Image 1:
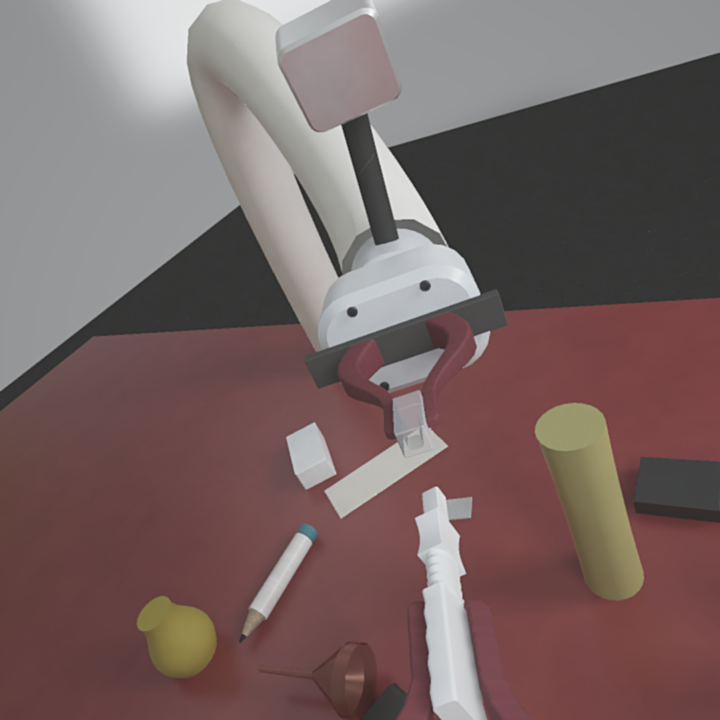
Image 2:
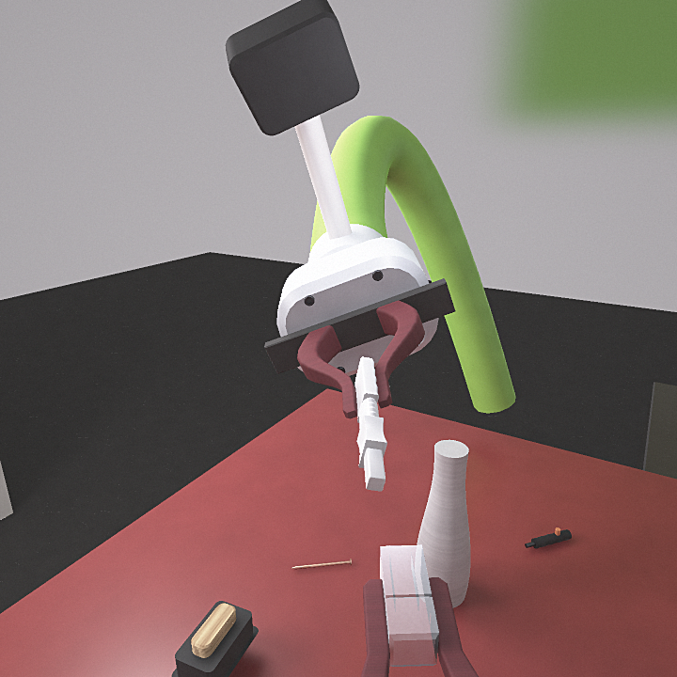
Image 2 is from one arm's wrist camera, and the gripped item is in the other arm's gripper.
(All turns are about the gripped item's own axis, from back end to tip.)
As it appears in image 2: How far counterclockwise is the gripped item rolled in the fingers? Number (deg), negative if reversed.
-32
